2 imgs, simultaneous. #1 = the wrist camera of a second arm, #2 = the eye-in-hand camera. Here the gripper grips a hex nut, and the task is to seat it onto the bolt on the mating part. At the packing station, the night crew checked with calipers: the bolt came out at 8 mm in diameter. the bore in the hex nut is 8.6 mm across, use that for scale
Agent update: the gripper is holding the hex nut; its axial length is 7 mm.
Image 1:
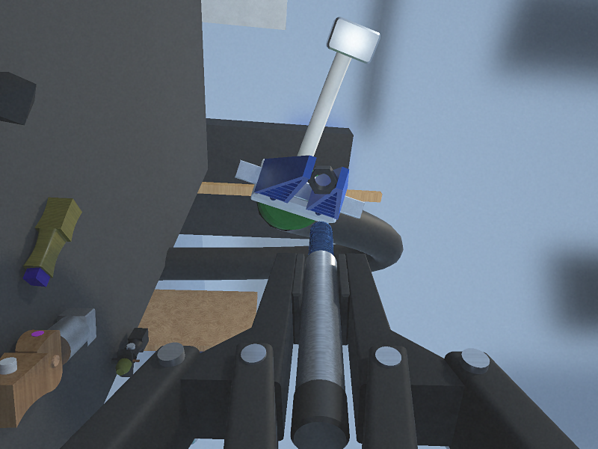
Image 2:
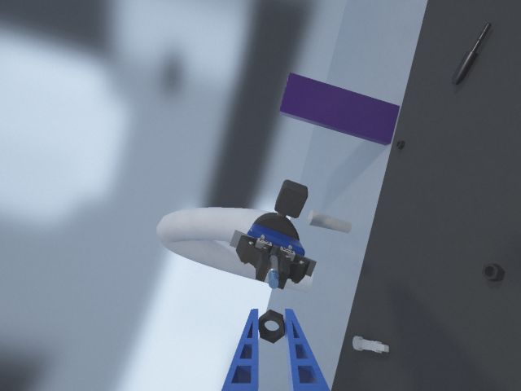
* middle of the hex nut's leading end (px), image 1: [322, 181]
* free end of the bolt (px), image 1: [321, 230]
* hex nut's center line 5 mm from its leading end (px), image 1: [323, 179]
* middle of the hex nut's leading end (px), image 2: [272, 322]
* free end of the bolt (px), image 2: [273, 283]
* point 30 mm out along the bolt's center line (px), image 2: [273, 299]
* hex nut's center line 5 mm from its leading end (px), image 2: [271, 327]
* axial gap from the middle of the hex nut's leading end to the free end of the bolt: 57.4 mm
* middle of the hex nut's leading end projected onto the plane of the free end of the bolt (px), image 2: [272, 285]
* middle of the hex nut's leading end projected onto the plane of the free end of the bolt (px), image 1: [322, 234]

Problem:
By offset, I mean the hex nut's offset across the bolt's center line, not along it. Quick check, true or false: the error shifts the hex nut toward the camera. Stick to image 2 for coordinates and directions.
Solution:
False

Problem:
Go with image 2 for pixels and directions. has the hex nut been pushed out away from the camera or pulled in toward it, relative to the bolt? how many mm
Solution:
pushed out away from the camera, 1.0 mm

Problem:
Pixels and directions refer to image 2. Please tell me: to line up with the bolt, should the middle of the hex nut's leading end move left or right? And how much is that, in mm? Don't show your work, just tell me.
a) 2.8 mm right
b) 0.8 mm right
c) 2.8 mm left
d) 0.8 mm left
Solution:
b

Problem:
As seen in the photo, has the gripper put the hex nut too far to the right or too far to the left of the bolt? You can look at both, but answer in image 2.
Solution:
It has put it too far to the left.
